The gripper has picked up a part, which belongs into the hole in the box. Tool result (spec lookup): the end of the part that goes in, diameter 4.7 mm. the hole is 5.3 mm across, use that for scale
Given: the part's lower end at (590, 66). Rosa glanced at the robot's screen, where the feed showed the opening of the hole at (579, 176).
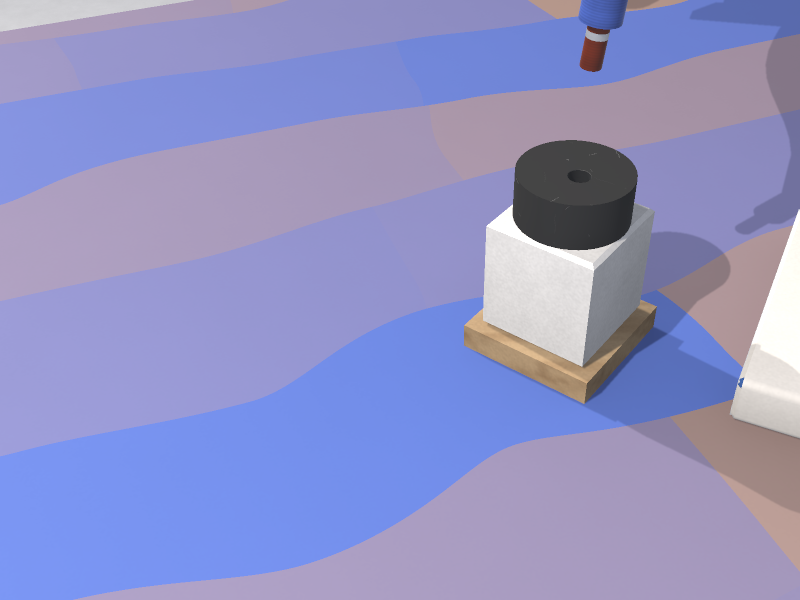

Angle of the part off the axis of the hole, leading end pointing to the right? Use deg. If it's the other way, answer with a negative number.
-5.7
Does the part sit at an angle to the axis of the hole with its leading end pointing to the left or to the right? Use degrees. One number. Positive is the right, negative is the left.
-5.7
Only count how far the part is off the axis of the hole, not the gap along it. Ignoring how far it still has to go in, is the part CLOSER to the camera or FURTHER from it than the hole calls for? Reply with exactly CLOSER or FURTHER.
CLOSER
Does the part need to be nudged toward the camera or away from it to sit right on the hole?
Away from it
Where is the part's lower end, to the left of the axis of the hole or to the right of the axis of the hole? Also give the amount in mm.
0.1 mm left
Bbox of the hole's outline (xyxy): [567, 169, 591, 182]
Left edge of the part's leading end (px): (579, 65)
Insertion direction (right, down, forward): [0.01, 0.77, 0.64]
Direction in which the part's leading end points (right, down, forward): [-0.09, 0.78, 0.62]
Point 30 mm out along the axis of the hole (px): (592, 51)
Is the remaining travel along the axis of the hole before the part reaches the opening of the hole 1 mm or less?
No
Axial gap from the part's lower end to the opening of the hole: 27.1 mm
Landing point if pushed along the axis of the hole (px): (578, 178)
